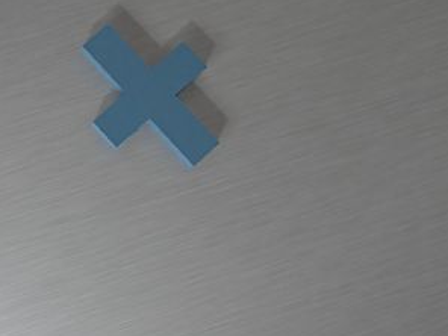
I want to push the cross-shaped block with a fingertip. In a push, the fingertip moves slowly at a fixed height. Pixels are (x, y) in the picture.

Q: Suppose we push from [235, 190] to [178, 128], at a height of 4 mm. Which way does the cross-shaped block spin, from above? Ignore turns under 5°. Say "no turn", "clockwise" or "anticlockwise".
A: no turn
